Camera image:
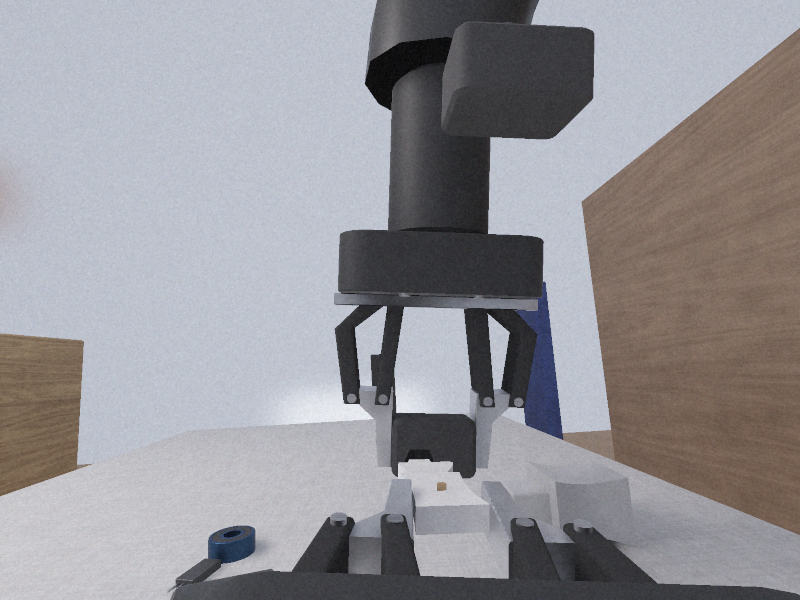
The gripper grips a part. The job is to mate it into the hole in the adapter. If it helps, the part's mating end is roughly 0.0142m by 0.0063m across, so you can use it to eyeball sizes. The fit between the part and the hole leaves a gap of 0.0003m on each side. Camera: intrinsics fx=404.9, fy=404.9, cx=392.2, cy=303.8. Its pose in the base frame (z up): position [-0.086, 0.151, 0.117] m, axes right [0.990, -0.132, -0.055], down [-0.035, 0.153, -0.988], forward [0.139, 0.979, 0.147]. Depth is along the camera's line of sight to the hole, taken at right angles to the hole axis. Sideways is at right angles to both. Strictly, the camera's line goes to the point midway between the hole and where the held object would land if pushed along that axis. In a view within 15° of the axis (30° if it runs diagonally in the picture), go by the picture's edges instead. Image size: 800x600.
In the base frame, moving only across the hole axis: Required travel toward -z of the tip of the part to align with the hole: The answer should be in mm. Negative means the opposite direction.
-0.8
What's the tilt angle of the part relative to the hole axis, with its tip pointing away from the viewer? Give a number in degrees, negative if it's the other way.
-1.8
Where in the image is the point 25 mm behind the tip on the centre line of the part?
[430, 485]
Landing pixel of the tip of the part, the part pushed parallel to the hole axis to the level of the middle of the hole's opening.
[416, 458]
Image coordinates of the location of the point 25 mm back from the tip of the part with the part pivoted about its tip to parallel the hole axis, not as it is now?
[425, 485]
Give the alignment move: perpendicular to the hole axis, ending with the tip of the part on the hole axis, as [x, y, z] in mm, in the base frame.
[1.6, -0.2, 0.8]
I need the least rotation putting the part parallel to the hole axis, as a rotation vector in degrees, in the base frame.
[0, 0, -5]
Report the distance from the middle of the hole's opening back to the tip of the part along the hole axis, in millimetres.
11.9
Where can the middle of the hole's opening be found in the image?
[419, 457]
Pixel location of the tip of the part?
[418, 466]
